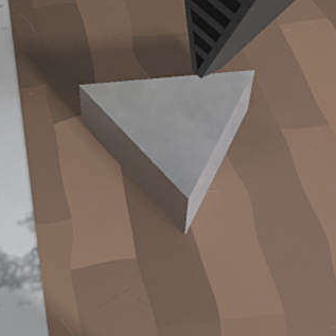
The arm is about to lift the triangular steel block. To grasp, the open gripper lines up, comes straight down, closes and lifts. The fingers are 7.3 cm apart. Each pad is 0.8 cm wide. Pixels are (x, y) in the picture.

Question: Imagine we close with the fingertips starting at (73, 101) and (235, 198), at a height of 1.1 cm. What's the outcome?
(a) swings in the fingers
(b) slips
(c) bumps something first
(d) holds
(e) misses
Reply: d
